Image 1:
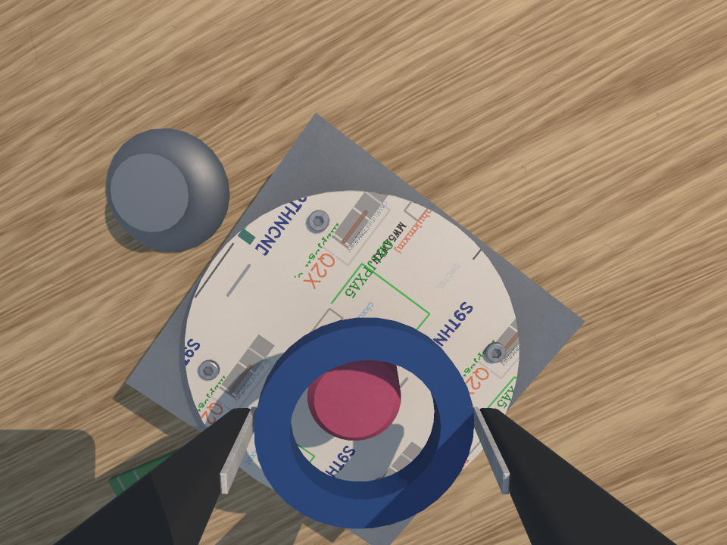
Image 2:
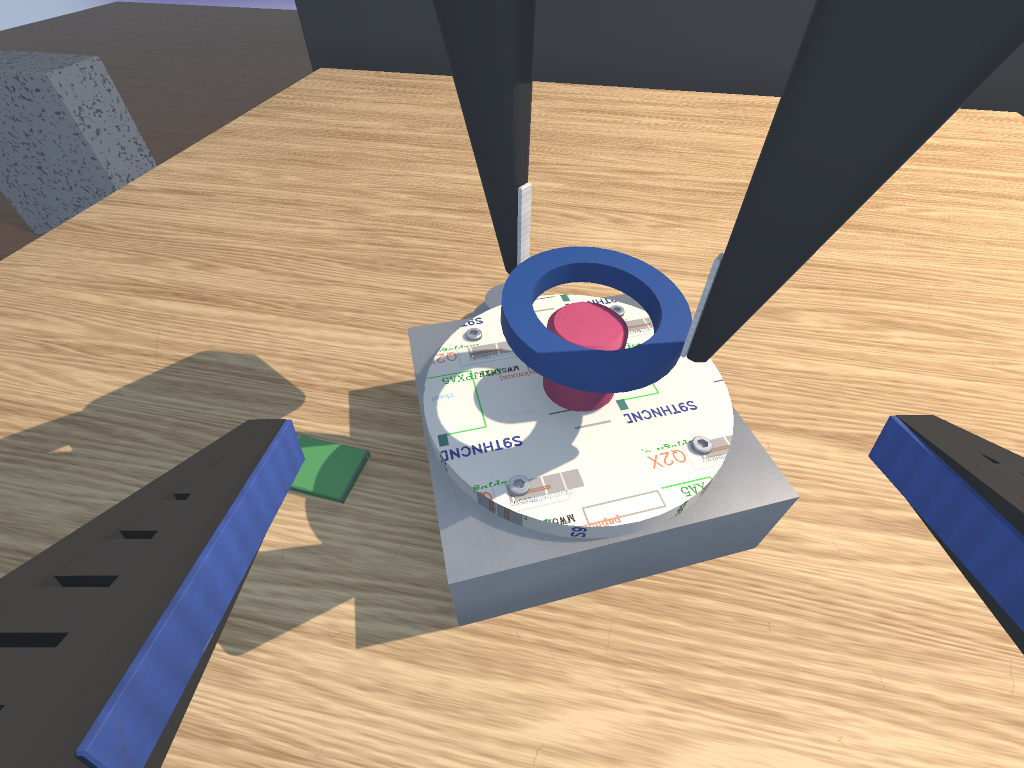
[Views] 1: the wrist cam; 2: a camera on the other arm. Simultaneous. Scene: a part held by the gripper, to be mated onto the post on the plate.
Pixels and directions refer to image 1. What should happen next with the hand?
Swing the part's tail end 5° to the left, pivoting on its leading end. Then guide it straight on.
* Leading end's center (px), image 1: (363, 417)
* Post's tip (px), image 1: (354, 401)
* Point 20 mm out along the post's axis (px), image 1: (352, 439)
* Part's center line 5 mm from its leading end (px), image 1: (365, 426)
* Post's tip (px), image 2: (588, 322)
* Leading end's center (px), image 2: (591, 322)
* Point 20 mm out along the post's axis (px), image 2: (596, 266)
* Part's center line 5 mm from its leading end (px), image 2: (594, 309)
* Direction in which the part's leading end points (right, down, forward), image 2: [-0.07, 0.63, 0.77]
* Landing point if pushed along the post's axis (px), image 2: (590, 331)
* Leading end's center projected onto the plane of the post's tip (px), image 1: (363, 411)
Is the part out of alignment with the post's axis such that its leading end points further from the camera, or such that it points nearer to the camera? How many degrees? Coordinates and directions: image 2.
Further, 3°
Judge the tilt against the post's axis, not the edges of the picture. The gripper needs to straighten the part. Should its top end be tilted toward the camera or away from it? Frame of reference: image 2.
away
